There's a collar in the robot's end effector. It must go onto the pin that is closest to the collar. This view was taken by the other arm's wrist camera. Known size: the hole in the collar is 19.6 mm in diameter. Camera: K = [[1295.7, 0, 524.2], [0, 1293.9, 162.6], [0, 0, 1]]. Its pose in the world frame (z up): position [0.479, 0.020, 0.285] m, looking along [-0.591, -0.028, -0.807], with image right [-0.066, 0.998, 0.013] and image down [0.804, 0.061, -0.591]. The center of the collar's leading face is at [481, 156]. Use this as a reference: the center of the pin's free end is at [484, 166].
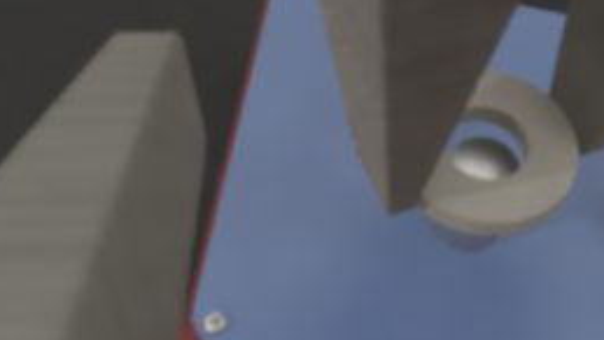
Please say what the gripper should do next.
Move the collar 1.5 mm to the right and 1.3 mm away from the viewer. Then slide it straight on.
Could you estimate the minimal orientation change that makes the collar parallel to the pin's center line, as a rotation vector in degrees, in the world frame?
[0, 0, 0]
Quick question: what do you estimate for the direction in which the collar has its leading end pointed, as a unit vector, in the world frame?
[0.00, -0.20, -0.98]
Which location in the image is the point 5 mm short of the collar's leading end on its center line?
[485, 143]
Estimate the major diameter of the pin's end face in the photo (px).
72
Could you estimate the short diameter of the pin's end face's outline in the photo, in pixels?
58
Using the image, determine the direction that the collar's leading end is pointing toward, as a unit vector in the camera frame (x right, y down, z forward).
[-0.22, 0.57, 0.80]
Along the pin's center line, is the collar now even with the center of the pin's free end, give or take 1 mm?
no
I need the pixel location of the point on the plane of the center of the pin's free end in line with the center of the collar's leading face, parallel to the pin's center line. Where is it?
[477, 168]
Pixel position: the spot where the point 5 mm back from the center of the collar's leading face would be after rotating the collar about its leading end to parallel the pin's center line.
[485, 143]
